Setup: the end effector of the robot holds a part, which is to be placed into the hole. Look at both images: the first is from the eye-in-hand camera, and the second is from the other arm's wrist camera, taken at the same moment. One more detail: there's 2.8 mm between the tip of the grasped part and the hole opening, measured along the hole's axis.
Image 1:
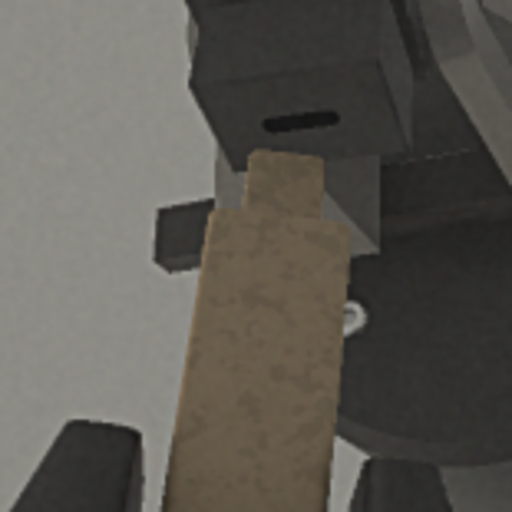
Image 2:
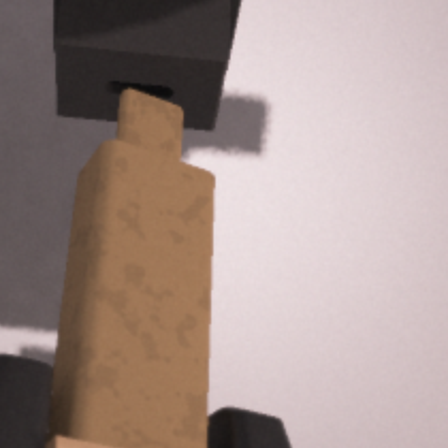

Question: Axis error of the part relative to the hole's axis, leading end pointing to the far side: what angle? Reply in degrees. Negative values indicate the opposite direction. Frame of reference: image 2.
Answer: 0
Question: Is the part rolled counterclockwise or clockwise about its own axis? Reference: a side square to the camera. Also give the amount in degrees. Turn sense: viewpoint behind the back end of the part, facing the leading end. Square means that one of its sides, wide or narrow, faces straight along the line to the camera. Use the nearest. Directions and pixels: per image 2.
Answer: 23° clockwise
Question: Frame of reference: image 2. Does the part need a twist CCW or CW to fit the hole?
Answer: It needs a 21° twist CCW.
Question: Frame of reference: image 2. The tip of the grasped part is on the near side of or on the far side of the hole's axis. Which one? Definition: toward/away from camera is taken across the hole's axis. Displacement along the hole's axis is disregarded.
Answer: Near side
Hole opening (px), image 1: (300, 121)
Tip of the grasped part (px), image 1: (288, 159)
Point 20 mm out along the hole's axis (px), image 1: (279, 306)
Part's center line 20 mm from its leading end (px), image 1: (265, 348)
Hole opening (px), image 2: (139, 90)
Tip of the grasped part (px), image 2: (152, 102)
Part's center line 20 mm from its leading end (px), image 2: (138, 270)
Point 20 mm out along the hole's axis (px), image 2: (124, 252)
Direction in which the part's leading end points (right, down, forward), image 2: [0.03, -0.83, 0.55]
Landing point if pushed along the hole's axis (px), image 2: (153, 81)
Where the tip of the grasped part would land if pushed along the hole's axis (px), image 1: (290, 135)
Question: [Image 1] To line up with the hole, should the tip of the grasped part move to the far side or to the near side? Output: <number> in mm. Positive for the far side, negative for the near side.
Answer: -2
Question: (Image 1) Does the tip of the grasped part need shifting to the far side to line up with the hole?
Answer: No
